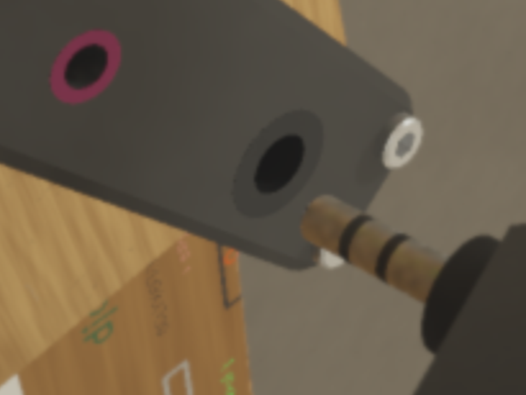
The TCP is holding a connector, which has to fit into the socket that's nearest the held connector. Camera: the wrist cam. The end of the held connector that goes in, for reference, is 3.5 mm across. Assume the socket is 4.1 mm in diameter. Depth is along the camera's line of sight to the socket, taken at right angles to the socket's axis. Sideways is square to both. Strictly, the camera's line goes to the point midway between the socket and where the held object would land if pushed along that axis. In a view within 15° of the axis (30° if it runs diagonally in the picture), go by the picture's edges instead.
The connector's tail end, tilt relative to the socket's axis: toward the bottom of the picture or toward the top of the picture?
up
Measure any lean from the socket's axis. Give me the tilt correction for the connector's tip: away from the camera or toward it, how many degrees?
Toward the camera, 4.3°
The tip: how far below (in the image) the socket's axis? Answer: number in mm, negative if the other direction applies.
0
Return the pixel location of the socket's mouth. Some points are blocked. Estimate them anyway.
(86, 66)
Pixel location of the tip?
(313, 214)
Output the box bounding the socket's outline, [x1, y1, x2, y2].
[63, 43, 107, 89]
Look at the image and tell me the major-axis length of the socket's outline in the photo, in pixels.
53
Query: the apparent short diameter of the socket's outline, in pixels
35
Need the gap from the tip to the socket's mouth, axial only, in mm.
27
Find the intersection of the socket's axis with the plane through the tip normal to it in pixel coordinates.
(313, 218)
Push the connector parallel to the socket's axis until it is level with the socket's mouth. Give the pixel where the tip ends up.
(85, 63)
